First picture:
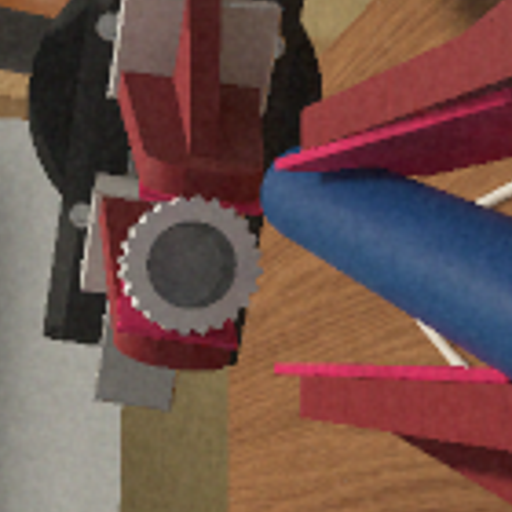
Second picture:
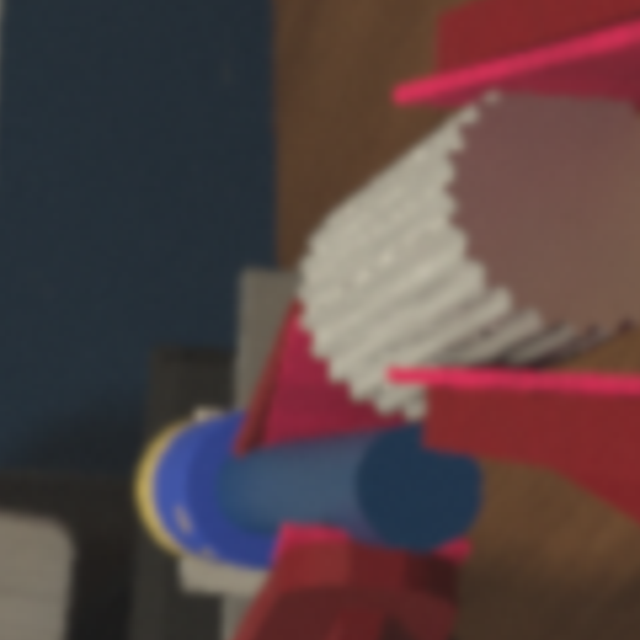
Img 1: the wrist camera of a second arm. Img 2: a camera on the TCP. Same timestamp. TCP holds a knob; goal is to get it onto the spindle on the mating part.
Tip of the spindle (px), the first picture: (309, 193)
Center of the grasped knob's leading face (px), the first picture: (191, 265)
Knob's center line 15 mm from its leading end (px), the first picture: (182, 265)
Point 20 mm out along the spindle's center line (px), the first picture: (250, 163)
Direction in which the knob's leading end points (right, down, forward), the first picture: [-0.13, 0.02, -0.99]
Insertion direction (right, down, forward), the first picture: [0.03, 0.22, -0.97]
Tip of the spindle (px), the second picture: (419, 486)
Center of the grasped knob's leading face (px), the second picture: (408, 305)
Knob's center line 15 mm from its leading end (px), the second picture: (526, 231)
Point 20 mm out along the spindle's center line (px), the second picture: (506, 485)
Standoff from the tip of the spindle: 17.2 mm
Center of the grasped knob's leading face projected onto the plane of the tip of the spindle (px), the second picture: (346, 327)
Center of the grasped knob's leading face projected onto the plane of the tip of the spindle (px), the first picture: (234, 303)

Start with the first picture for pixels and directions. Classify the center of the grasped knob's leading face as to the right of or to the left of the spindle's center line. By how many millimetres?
Left, 6.3 mm

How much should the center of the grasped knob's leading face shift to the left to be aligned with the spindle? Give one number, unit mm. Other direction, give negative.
-6.3

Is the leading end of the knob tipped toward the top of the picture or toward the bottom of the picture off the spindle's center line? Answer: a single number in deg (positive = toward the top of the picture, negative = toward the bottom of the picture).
12

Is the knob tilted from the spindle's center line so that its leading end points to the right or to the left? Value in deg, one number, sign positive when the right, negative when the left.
-9

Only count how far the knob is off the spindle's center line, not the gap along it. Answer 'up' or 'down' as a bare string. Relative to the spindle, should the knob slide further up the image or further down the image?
up

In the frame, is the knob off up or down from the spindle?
down
